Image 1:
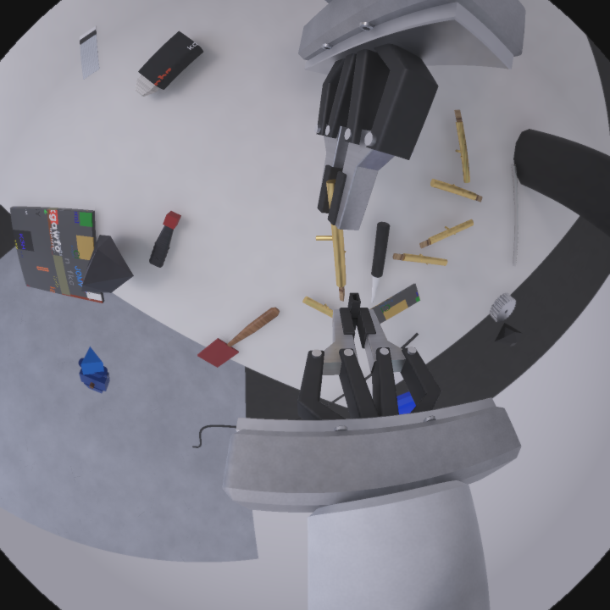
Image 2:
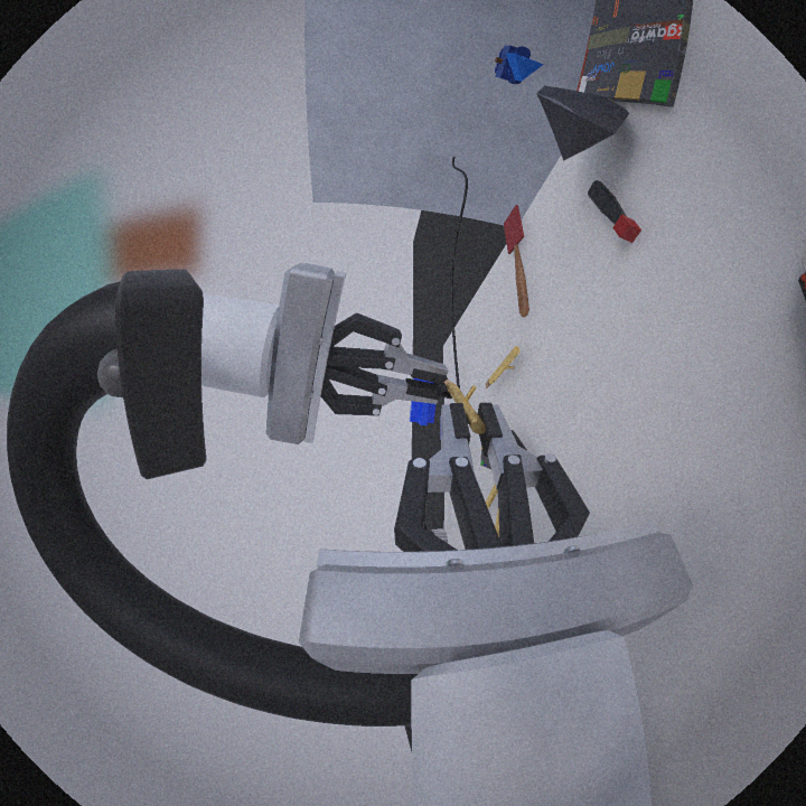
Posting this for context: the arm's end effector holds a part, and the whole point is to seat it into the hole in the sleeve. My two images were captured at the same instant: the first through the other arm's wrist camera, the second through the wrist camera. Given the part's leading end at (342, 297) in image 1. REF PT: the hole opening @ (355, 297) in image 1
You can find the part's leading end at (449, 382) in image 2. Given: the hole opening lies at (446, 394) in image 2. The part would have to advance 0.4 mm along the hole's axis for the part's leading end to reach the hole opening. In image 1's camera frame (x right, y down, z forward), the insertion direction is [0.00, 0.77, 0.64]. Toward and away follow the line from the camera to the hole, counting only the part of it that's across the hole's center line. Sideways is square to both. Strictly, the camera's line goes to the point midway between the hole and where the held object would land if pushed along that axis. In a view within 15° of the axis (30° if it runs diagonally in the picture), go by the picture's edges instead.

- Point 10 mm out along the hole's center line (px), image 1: (357, 283)
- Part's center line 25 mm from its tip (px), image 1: (339, 261)
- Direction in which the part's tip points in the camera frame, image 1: [0.14, 0.72, 0.68]
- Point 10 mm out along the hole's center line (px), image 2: (449, 401)
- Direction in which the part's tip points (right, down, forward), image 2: [-0.05, -0.34, 0.94]
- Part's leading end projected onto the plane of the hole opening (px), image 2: (448, 382)
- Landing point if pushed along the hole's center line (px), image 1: (342, 298)
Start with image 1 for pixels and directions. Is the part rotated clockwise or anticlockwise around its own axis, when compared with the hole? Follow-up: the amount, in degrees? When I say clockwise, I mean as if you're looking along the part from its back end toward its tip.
Unclear from this view: somewhere between 36° clockwise and 7° clockwise. I'd look again from closer, or from another side.
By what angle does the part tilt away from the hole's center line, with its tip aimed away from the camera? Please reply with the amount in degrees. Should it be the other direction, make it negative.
6
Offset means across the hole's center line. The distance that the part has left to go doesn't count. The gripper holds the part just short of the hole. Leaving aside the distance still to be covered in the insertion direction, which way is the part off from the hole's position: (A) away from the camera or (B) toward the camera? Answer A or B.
B
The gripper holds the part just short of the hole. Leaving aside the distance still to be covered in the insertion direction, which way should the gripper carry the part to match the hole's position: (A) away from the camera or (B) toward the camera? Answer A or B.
A
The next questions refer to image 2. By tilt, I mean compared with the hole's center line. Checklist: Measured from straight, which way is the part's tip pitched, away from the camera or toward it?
The tip is pitched 9° away from the camera.
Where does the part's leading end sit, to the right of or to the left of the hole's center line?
Right
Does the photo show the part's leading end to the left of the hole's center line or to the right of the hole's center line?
Right
